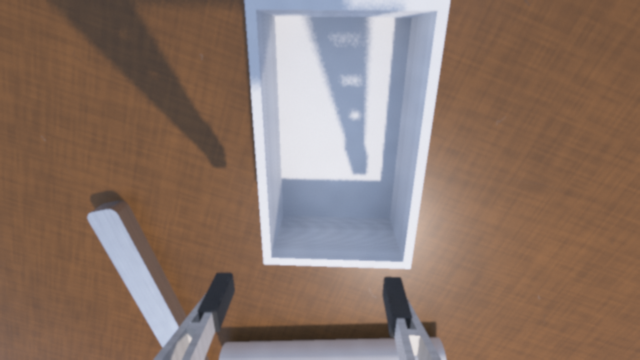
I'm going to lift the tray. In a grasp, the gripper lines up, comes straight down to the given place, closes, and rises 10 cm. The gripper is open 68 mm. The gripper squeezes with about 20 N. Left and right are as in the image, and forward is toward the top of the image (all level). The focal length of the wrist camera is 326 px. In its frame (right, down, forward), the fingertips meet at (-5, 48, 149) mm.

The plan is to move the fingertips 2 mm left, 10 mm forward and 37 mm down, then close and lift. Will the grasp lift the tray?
Yes.
